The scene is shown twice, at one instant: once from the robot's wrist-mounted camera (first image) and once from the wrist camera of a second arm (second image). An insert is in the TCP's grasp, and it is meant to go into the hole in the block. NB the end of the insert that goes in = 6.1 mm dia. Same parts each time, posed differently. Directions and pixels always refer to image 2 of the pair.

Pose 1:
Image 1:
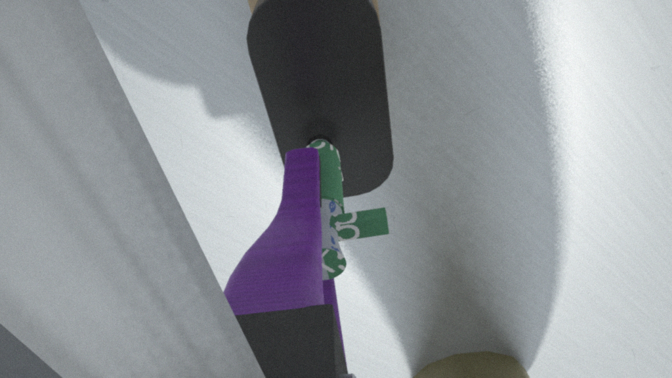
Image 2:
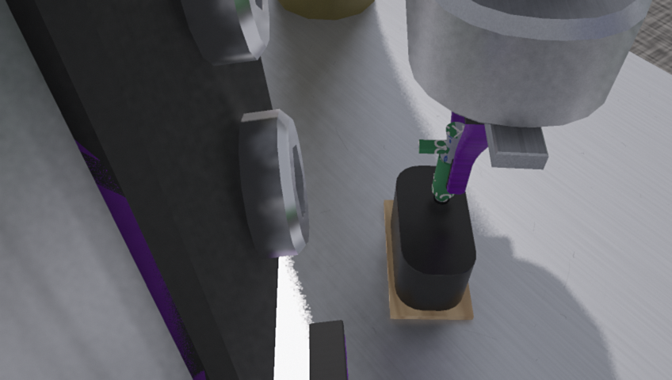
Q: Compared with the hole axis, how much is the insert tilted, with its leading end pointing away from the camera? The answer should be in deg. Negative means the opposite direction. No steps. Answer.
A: 0.0
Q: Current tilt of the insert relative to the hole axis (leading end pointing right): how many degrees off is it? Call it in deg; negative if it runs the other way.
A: 0.0
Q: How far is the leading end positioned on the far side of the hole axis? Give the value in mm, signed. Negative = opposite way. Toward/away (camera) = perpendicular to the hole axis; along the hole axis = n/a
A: 0
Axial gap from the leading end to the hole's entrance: 1 mm

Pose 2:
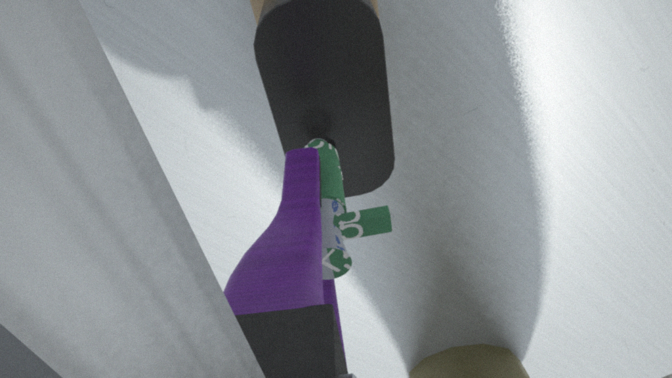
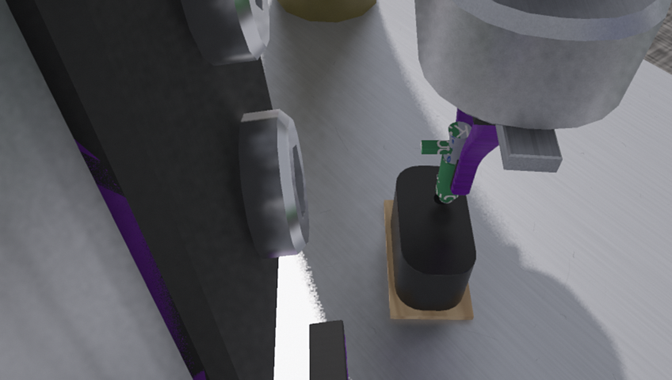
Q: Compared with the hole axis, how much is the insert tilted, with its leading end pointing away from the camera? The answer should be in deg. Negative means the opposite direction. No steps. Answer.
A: 0.0
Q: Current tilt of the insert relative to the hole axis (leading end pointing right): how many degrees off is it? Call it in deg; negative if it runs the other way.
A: +1.4
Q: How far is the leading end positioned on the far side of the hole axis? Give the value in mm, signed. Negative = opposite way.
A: -2
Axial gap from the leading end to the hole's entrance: 4 mm
